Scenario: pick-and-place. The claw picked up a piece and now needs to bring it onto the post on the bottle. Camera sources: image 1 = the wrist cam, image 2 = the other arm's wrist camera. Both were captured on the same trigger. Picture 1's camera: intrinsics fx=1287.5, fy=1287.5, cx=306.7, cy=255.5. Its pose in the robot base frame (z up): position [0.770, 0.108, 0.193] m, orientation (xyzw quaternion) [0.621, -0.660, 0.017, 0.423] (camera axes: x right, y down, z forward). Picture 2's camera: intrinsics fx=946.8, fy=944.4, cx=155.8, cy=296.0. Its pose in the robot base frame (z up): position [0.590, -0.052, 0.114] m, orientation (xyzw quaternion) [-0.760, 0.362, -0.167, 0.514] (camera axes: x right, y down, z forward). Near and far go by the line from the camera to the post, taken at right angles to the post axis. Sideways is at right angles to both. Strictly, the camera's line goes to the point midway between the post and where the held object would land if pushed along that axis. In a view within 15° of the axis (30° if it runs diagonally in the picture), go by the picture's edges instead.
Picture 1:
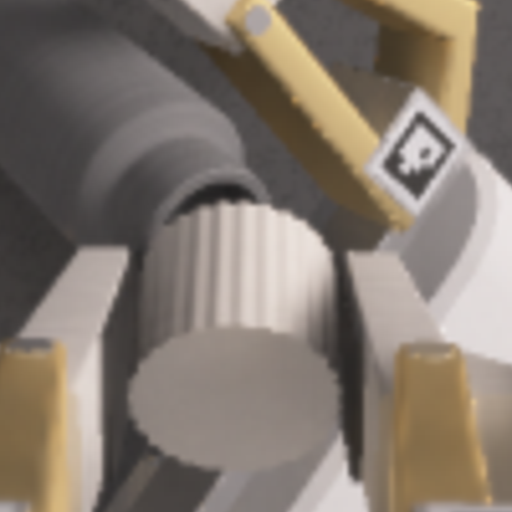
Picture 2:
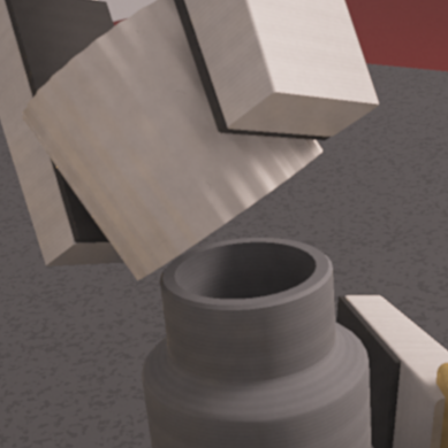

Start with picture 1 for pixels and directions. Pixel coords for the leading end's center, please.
[238, 278]
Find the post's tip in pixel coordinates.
[208, 236]
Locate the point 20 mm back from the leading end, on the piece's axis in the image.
[235, 382]
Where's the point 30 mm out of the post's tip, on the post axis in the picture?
[334, 353]
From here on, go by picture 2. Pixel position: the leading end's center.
[228, 215]
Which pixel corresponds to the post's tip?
[244, 268]
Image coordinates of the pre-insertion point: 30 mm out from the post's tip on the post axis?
[223, 23]
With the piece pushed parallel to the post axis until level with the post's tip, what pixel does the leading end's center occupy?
[234, 275]
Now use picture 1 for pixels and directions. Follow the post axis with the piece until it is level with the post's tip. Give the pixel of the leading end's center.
[208, 249]
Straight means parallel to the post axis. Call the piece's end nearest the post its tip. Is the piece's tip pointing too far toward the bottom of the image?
No
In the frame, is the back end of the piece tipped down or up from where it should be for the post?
down
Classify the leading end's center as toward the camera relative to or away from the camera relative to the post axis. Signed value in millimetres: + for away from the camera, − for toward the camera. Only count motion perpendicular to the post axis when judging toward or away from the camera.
1.8
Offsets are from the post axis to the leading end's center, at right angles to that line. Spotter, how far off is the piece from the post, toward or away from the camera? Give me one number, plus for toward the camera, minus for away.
-1.8 mm
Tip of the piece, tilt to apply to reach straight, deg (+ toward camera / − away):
18°
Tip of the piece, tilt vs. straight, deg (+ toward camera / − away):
-18°
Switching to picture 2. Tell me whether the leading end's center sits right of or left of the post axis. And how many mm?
Left, 1.4 mm
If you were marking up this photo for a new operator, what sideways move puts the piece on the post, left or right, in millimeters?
Right, 1.4 mm
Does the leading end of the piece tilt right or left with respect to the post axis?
Right
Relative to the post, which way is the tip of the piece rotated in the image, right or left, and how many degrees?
Right, 30 degrees
